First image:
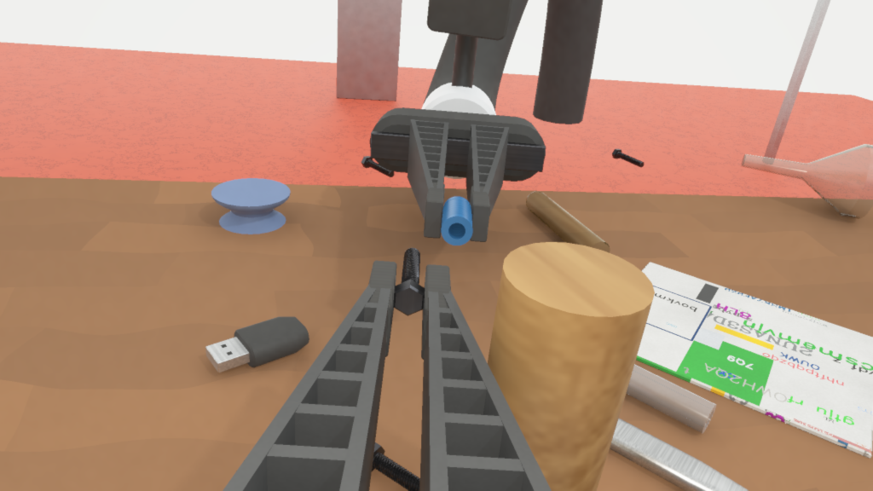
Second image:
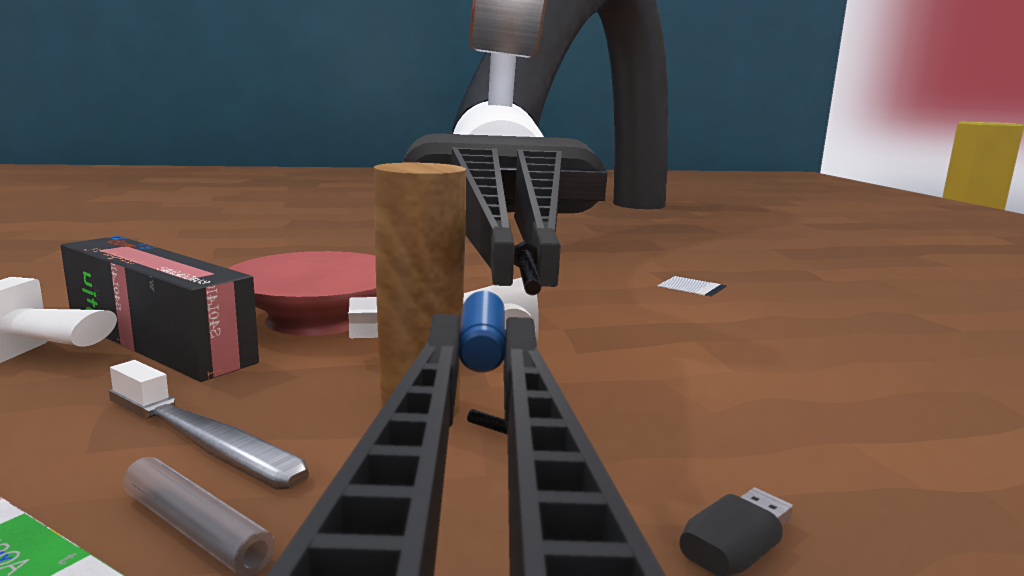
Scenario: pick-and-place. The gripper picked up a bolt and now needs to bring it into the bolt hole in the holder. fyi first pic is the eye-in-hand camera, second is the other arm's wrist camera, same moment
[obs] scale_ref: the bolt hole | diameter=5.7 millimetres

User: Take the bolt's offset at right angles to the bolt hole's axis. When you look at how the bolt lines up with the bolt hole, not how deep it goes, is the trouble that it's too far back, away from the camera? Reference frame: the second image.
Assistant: Yes
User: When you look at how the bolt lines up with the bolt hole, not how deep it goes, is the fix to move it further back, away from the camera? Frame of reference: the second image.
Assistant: No
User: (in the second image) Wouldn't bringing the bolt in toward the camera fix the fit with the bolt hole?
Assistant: Yes
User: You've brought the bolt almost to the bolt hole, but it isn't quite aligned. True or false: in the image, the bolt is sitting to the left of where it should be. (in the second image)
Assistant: False
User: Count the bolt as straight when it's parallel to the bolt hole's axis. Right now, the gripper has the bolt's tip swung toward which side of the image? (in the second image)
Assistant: Right
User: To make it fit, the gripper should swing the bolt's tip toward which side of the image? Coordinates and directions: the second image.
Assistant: Left
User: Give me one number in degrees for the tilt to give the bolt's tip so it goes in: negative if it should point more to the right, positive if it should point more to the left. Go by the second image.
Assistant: +3°
